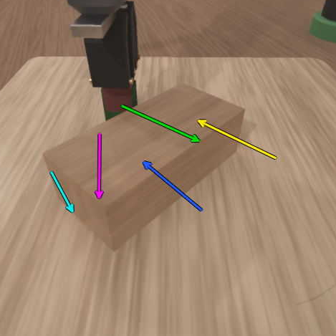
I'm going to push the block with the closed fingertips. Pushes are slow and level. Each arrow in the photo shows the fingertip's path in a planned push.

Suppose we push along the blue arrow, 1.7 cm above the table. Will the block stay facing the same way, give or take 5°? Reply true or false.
false
